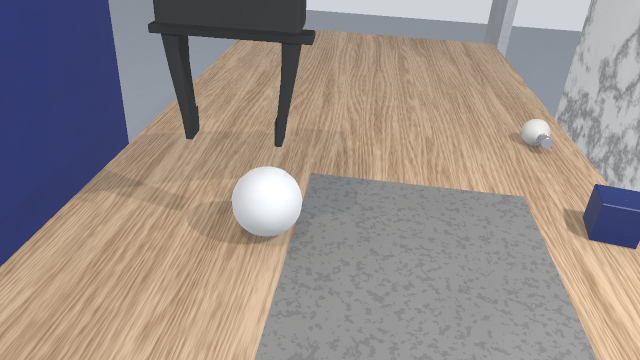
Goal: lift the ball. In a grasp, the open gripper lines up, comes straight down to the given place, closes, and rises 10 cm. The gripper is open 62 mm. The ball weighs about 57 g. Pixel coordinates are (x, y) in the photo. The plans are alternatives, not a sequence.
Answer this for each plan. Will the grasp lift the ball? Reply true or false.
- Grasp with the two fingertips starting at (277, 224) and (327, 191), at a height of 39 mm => false
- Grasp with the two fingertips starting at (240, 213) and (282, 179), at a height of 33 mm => true
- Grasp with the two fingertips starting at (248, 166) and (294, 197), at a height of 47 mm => false
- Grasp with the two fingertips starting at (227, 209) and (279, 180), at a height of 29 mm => true
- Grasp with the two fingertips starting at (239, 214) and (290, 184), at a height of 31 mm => true
